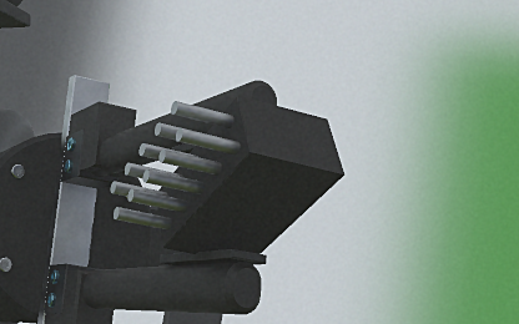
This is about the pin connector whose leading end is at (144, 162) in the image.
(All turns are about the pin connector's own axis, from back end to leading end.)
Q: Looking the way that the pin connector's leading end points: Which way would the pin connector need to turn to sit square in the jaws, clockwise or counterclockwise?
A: counterclockwise
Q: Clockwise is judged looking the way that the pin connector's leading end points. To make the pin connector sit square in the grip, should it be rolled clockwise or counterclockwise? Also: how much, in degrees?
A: counterclockwise, 29 deg
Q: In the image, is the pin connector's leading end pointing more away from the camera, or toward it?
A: toward
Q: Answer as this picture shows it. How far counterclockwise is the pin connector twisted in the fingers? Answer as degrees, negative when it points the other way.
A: 29
